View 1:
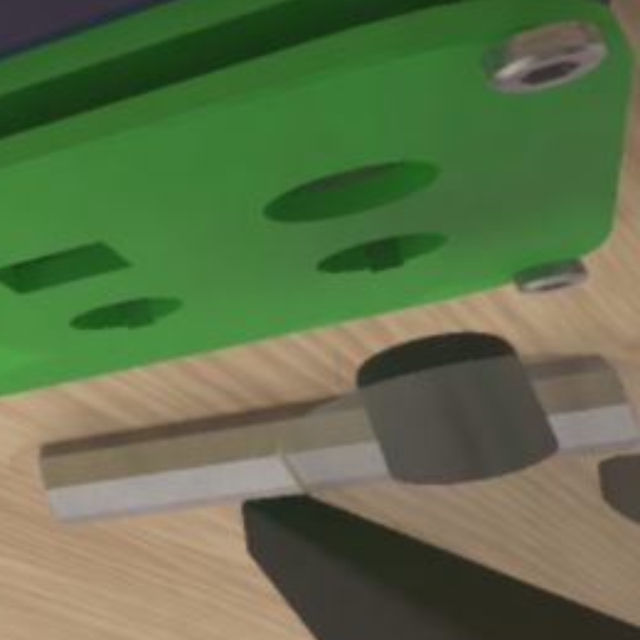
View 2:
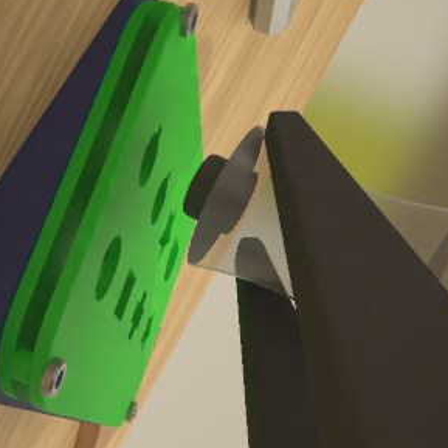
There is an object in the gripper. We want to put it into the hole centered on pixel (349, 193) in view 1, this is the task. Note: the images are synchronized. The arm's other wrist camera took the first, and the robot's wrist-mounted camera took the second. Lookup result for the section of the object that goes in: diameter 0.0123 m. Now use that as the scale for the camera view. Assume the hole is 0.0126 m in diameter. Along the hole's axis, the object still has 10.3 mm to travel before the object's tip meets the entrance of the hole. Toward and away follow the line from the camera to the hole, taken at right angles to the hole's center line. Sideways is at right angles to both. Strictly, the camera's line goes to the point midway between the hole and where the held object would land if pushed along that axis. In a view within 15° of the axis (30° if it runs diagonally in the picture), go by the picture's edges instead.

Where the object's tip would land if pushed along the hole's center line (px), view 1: [386, 246]
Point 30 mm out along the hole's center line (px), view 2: [276, 324]
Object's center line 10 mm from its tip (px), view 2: [249, 207]
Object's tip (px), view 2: [198, 183]
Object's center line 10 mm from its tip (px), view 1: [479, 476]
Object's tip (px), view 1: [431, 361]
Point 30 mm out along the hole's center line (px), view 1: [508, 609]
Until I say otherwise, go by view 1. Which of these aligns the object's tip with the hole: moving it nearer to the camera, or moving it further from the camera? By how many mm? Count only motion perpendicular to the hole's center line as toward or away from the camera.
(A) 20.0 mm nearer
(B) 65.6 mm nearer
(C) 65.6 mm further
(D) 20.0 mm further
A
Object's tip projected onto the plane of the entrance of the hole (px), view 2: [145, 168]
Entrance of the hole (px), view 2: [108, 268]
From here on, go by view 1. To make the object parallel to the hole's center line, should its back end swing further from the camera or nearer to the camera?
Further
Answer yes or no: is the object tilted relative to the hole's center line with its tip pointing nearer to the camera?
No
